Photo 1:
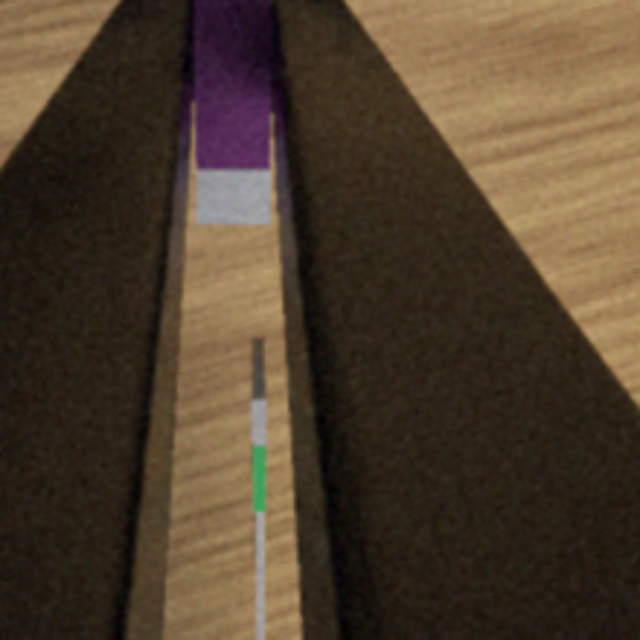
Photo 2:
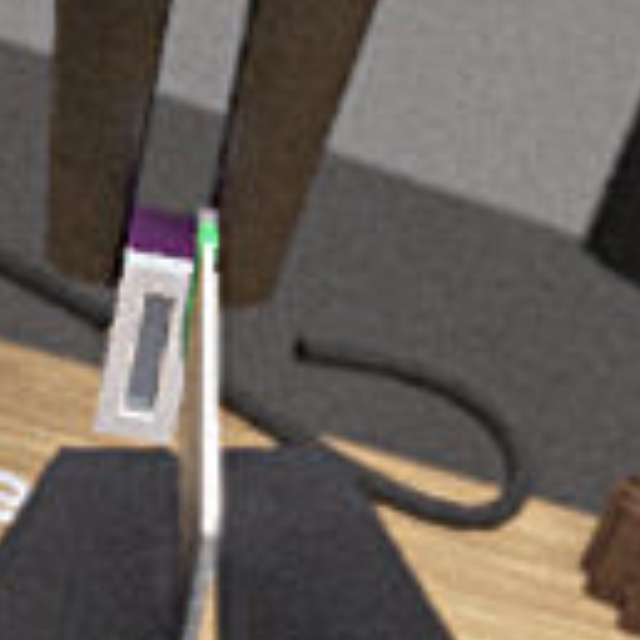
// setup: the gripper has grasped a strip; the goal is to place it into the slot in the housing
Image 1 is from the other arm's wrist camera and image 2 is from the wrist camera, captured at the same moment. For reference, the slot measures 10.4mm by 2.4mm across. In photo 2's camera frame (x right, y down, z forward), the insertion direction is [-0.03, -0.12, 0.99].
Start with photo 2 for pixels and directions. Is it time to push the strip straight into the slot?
Not yet. Tilt the strip's rear end 3° toward the top of the picture, pivoting on its tip. Shift the strip 4.3 mm left and 10.6 mm toward the bottom of the picture. Then slide it straight in.
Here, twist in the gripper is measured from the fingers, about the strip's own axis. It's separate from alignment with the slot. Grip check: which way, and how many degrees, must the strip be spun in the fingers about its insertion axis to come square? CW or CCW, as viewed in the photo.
CCW 9°
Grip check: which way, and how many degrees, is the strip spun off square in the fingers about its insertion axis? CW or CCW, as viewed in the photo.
CW 9°
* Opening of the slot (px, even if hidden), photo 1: (232, 191)
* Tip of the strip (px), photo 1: (258, 367)
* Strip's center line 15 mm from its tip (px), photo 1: (259, 527)
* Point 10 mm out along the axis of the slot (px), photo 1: (232, 291)
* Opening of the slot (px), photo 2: (148, 355)
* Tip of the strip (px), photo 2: (198, 265)
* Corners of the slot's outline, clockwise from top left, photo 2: (146, 294), (173, 299), (150, 415), (123, 410)
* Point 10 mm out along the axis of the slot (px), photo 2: (145, 391)
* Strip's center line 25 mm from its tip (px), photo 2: (197, 376)
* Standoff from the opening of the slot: 11.2 mm
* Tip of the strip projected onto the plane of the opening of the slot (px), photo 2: (198, 232)
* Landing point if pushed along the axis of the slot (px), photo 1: (258, 242)
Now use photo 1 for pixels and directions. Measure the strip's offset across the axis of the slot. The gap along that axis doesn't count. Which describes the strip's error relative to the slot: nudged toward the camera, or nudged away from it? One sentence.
It's nudged toward the camera.
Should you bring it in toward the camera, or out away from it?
Out away from it
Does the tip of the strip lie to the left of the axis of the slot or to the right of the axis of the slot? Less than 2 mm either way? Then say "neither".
Right
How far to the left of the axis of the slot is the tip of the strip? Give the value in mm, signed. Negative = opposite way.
-2.4
